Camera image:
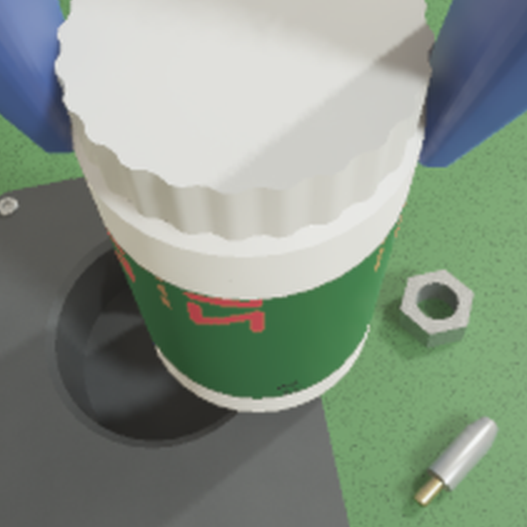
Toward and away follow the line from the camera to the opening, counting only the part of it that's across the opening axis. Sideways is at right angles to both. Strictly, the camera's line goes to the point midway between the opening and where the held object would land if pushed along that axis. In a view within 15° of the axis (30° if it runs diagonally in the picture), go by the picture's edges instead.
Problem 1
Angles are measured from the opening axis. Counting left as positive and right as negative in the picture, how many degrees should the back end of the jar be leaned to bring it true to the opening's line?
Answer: 4°
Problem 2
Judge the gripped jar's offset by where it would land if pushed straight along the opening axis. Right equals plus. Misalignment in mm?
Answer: 25.0 mm
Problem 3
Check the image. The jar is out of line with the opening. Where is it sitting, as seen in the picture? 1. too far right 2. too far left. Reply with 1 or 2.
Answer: 1
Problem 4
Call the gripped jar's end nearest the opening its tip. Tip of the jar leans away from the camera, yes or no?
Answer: No
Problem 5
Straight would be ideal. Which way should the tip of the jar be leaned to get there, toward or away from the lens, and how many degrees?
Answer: Away from the lens, 3°
